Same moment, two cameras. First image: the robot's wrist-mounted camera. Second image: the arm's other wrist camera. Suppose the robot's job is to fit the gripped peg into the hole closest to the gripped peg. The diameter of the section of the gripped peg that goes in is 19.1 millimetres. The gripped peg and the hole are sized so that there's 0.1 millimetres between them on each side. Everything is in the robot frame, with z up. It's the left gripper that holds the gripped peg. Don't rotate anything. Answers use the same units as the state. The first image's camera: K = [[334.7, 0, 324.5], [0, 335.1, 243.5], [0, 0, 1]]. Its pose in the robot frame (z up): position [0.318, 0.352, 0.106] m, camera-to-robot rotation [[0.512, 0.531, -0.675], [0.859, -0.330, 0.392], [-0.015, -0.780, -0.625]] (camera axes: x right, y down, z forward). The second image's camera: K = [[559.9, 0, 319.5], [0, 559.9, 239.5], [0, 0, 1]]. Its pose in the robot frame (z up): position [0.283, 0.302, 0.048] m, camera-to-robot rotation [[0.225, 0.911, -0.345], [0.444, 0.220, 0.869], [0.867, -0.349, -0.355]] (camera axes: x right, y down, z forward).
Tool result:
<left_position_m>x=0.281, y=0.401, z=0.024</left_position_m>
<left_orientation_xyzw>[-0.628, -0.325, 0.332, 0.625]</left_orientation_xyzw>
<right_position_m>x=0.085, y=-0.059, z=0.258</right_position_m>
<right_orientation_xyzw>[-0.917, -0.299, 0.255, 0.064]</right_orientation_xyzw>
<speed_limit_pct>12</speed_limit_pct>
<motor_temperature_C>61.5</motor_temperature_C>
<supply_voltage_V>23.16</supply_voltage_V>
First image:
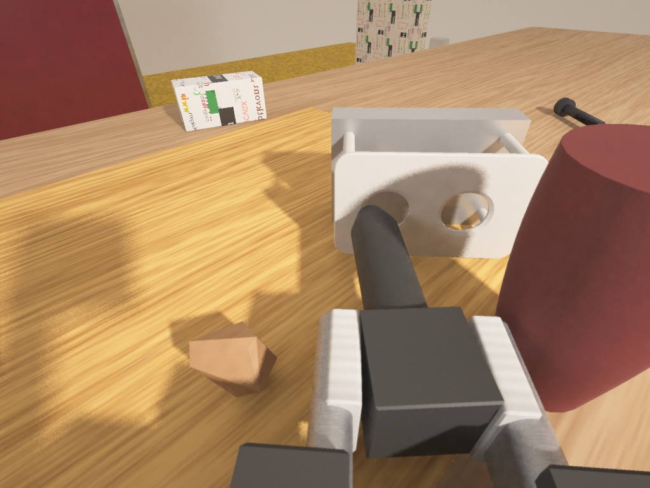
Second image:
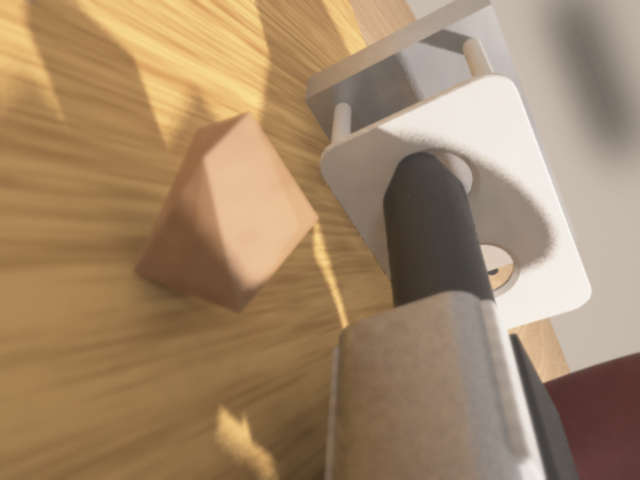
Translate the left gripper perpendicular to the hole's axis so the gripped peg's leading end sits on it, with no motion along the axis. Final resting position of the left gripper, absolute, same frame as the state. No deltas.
x=0.285, y=0.407, z=0.026
